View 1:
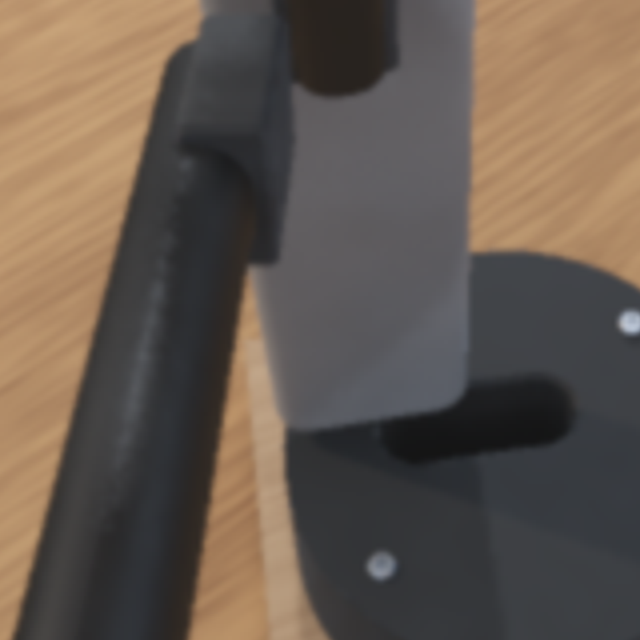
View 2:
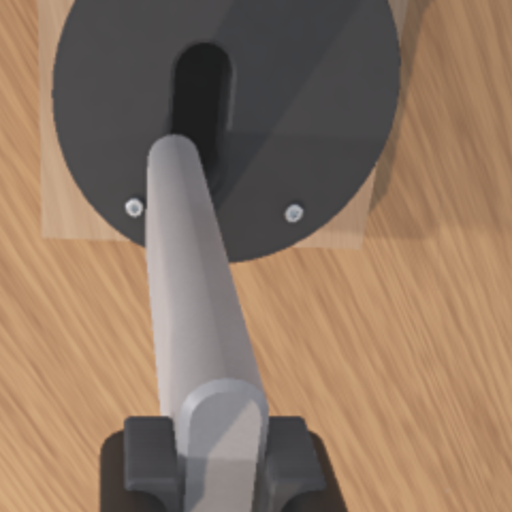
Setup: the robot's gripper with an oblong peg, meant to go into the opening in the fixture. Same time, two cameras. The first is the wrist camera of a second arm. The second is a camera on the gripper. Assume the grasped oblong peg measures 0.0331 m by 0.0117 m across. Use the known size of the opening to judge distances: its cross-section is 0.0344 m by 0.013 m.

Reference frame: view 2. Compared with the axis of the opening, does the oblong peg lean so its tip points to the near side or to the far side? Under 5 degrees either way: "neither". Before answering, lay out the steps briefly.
Tip at (170, 204)
50 mm back along its center line: (185, 292)
If it were straight, that would be at (176, 288)
The difference has a component of 4.9 px to the far side
At about 4.82 px/mm, that's 4.9 / 4.82 = 1.0 mm
Its rear end leans asin(1.0 / 50) = 1° that way, so its tip points to the near side
So: neither
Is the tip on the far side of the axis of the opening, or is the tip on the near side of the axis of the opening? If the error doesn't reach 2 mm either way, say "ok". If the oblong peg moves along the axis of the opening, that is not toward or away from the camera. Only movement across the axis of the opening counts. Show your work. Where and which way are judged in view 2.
View 2: tip at (170, 204), opening at (199, 124)
View 1: tip at (370, 392), opening at (477, 418)
Let g be the gap along the axis, d the offset away from view 2's camera, and s the offset to the right in view 2
s ≈ -8.9 mm
In view 2 it looks 16.0 mm out along the axis: 0.24 g + 0.97 d + 0.08 s = 16.0
In view 1 it looks 3.4 mm out along the axis: 0.47 g - 0.34 d - 0.81 s = 3.4
Solving: g = 3.7 mm, d = 16.3 mm
So: far side
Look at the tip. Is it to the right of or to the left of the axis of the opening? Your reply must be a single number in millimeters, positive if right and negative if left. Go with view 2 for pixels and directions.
-8.9
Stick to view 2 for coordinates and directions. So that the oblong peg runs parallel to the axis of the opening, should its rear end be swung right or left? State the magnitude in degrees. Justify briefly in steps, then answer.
Tip at (170, 204)
50 mm back along its center line: (185, 292)
If it were straight, that would be at (176, 288)
The difference has a component of 8.9 px right
At about 5.19 px/mm, that's 8.9 / 5.19 = 1.7 mm
Its rear end leans asin(1.7 / 50) = 2° that way, so its tip points left
So: left, 2 degrees
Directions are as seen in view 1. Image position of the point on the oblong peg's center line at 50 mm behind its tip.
(358, 235)
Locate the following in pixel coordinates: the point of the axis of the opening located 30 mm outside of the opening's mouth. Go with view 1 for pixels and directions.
(482, 326)
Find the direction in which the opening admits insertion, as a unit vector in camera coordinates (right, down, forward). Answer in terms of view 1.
[-0.01, 0.63, 0.77]
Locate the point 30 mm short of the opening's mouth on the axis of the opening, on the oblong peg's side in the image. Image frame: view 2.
(206, 161)
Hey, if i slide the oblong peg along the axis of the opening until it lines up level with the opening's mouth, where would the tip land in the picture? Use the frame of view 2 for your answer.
(170, 199)
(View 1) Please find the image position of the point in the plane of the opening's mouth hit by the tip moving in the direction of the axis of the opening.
(371, 403)
